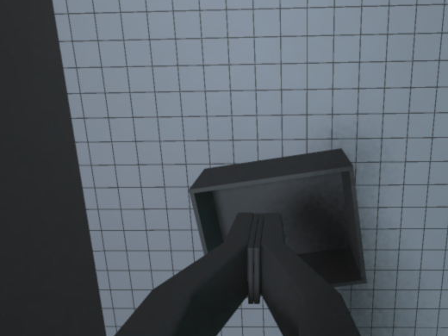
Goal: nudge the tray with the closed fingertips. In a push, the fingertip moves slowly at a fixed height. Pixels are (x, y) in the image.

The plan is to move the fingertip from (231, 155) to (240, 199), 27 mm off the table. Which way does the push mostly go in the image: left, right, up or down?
down

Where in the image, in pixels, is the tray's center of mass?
(280, 218)

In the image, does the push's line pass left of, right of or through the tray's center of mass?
Left of it

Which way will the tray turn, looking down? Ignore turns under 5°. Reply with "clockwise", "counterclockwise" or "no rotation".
counterclockwise
